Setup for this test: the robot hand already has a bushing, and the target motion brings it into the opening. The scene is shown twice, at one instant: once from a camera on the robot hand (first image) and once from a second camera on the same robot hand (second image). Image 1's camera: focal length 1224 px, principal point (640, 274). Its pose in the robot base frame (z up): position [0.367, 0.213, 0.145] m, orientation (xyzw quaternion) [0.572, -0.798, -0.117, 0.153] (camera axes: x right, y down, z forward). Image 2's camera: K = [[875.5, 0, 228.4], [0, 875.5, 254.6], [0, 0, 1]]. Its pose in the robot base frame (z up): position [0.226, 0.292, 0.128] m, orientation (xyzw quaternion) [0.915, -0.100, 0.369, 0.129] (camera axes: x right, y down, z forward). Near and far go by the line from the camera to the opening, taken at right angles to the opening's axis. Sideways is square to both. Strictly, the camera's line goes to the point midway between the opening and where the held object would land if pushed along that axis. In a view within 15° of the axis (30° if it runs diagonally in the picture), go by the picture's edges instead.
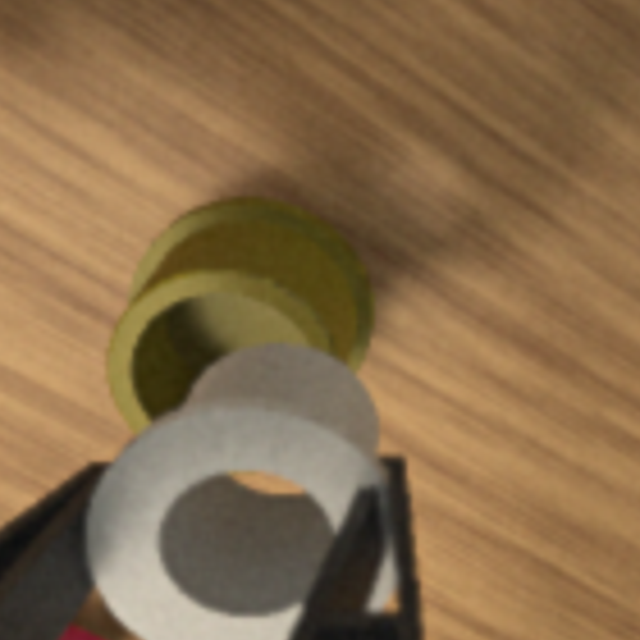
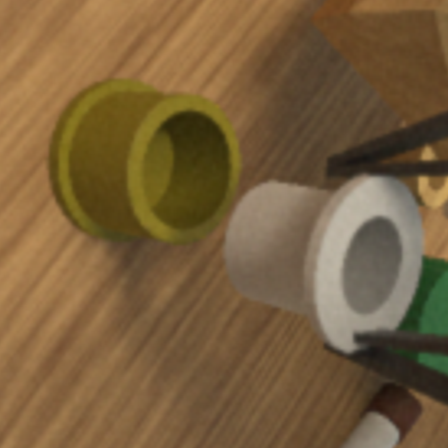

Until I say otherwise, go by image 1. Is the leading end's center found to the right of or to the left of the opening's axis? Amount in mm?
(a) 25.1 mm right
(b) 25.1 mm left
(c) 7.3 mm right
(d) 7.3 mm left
c

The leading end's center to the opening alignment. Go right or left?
left

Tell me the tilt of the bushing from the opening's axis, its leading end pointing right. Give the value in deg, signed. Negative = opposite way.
-1

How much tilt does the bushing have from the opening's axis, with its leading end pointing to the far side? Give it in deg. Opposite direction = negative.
1

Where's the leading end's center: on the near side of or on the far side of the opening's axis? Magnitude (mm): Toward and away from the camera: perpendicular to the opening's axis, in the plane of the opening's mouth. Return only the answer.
near side, 5.8 mm

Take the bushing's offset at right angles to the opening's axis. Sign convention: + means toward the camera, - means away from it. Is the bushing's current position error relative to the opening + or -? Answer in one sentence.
The error is +.
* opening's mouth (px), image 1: (225, 376)
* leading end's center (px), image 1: (282, 430)
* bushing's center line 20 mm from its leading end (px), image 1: (247, 545)
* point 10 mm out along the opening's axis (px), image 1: (205, 419)
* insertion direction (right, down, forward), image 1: [-0.11, -0.36, 0.93]
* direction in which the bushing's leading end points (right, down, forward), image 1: [-0.13, -0.35, 0.93]
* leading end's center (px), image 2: (266, 241)
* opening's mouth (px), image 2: (188, 170)
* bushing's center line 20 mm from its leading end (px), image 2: (372, 265)
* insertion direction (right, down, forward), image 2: [-0.70, -0.16, 0.70]
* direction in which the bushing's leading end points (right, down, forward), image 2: [-0.71, -0.18, 0.69]
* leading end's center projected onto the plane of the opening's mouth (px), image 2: (191, 225)
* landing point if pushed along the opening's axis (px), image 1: (307, 354)

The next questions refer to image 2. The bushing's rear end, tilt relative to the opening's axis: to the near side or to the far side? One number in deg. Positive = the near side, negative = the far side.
-1

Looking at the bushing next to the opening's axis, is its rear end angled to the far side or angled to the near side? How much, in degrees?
far side, 1°

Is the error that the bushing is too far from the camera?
Yes

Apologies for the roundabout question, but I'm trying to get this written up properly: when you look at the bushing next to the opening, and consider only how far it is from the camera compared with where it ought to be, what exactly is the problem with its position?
It's too far from the camera
